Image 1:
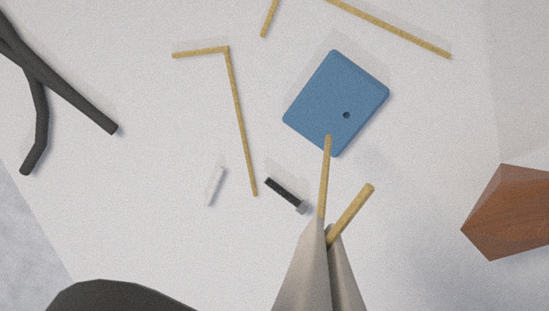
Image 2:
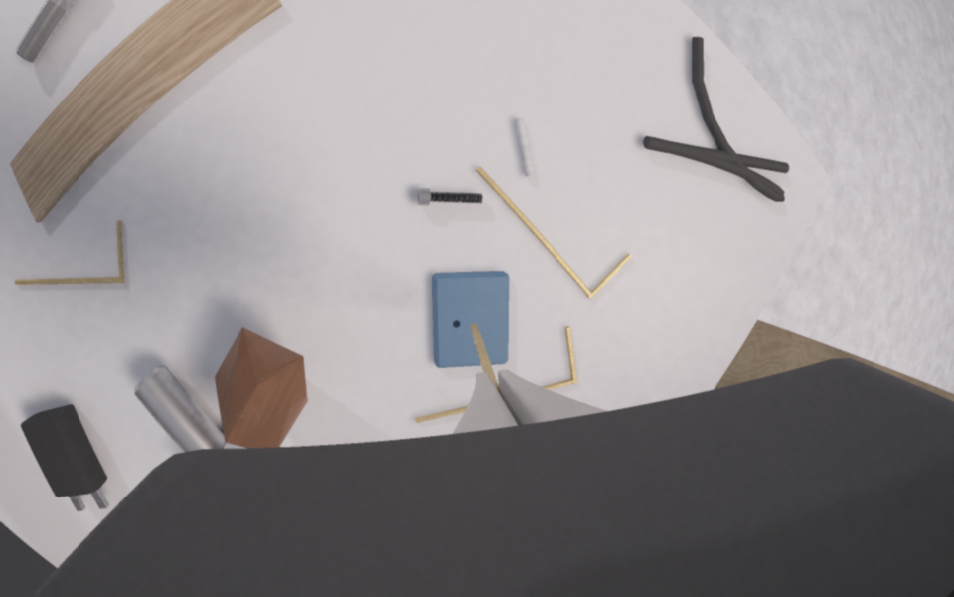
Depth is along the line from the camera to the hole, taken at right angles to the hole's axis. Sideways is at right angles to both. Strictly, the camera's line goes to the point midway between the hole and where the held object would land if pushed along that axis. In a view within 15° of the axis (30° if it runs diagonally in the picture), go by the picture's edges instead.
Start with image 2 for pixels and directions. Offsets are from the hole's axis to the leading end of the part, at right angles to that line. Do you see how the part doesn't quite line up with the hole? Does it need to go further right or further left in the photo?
It needs to go further left.

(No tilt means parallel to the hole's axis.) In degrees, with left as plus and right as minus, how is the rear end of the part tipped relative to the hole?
+4°

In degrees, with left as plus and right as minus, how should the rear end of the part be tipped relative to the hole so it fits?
-4°

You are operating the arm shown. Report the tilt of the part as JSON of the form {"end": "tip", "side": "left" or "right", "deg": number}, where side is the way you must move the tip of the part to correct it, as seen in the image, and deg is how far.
{"end": "tip", "side": "left", "deg": 4}

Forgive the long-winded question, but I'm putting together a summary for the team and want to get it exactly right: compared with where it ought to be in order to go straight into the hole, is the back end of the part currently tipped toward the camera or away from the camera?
Toward

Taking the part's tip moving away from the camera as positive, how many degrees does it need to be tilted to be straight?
-4°

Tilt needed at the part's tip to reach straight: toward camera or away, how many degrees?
Toward, 4°

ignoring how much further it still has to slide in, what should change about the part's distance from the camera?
make it farther
